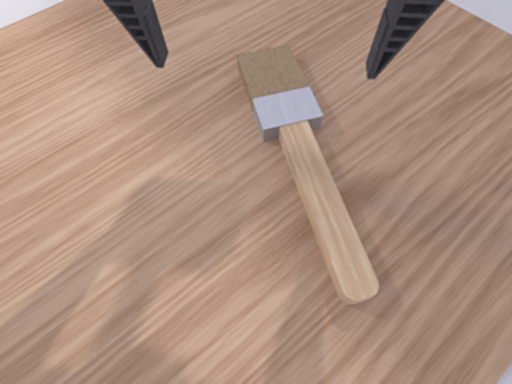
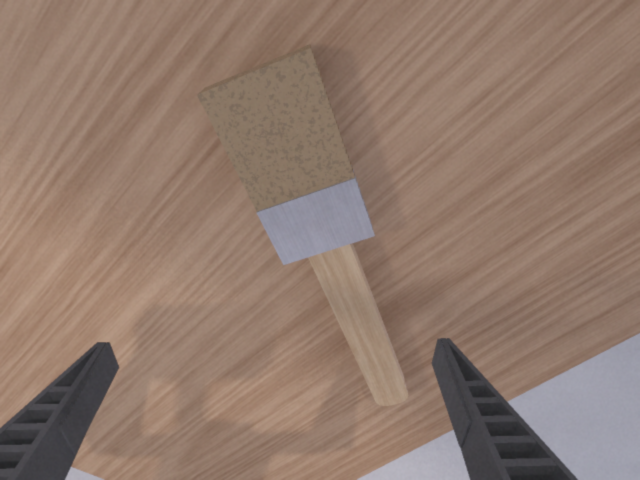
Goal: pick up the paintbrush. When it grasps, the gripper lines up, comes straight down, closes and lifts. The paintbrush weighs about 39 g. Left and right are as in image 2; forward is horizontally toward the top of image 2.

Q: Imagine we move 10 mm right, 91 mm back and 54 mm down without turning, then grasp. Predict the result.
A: A finger hits the paintbrush on the way in.

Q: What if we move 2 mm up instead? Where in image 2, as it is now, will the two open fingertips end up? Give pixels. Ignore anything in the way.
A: [112, 360] and [435, 356]

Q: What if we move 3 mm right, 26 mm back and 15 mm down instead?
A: [158, 370] and [419, 366]
